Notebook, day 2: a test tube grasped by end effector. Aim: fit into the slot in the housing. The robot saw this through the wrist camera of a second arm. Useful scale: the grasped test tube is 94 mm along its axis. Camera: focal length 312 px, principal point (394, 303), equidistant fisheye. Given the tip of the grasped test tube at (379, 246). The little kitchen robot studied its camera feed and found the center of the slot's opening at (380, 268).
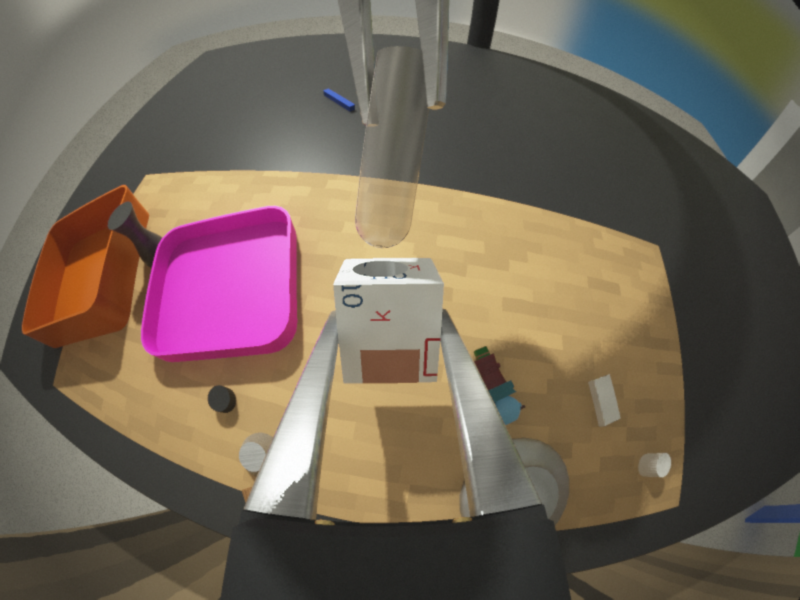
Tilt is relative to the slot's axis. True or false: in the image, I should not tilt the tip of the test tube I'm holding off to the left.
True
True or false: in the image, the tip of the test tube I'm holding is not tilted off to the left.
False
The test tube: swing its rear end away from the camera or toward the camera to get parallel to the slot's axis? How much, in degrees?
Away, 1°
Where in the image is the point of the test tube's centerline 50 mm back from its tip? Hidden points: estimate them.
(393, 144)
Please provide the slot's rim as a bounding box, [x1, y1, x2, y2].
[352, 260, 408, 277]
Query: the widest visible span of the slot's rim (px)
56 px
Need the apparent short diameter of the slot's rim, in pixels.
17 px
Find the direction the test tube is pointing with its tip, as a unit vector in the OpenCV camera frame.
[-0.14, 0.90, 0.42]
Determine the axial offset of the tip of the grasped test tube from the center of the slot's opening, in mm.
11 mm
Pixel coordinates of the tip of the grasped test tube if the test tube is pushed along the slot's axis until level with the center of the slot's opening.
(380, 268)
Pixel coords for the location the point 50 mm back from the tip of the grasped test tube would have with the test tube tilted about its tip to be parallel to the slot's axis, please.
(378, 143)
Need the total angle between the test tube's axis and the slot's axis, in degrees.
8°
